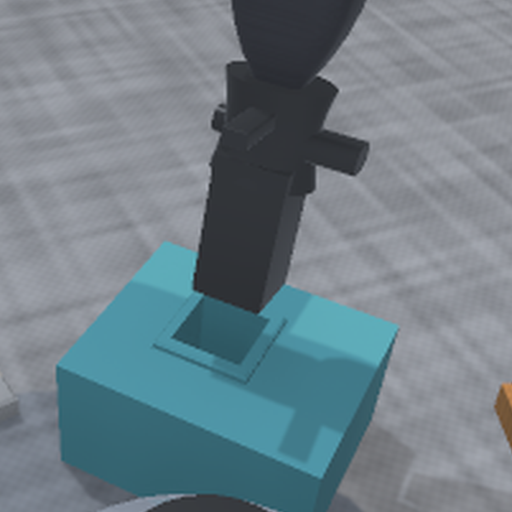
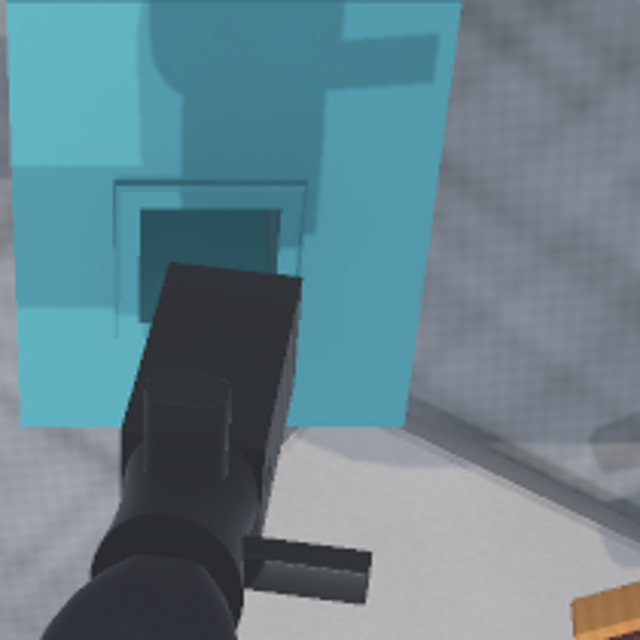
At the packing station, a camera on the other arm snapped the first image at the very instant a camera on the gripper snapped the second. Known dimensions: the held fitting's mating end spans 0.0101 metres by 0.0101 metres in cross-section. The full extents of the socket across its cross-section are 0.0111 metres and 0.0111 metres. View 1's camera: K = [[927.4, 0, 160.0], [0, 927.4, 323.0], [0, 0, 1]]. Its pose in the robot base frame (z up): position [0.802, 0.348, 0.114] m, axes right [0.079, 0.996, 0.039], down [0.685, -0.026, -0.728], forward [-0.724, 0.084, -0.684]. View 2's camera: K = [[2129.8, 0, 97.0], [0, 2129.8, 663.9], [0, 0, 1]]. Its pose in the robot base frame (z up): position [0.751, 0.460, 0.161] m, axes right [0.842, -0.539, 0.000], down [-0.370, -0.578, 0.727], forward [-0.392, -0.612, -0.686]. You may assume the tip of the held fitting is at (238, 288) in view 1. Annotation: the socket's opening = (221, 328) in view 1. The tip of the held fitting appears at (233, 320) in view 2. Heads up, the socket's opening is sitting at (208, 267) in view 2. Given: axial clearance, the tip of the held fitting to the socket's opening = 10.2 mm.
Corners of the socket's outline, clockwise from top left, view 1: (204, 294), (270, 319), (239, 365), (170, 338)
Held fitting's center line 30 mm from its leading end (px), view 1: (281, 77)
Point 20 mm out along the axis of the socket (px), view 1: (233, 220)
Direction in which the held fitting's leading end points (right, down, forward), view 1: [-0.13, 0.83, 0.54]
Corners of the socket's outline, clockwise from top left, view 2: (140, 209), (281, 209), (272, 322), (138, 322)
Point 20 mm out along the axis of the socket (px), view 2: (217, 429)
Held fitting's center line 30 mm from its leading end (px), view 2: (166, 592)
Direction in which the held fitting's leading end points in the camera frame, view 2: [0.19, -0.72, 0.67]
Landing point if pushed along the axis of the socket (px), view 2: (228, 241)
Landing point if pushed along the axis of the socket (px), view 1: (232, 340)
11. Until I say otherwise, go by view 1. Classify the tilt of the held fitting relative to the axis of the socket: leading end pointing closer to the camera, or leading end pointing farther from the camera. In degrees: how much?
Closer, 11°
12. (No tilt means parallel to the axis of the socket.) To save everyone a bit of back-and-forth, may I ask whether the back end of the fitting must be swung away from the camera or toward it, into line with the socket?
Toward
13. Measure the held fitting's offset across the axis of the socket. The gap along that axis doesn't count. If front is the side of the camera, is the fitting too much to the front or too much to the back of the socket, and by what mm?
Too much to the front, 2 mm.
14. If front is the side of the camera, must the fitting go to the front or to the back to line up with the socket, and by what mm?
To the back, 2 mm.
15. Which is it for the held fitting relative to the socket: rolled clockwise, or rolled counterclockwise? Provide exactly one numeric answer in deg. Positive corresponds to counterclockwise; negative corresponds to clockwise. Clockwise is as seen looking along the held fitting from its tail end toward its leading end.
0
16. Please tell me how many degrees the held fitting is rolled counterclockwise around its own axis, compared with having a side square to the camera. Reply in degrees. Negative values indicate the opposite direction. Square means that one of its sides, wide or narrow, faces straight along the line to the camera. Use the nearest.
-17
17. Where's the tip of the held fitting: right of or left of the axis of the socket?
Right
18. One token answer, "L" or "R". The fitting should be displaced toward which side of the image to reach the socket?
L
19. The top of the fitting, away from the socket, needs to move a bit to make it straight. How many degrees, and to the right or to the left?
4° to the left
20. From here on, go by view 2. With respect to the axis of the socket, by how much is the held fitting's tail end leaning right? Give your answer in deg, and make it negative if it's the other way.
-11
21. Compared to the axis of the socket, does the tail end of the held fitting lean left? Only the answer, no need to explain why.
Yes
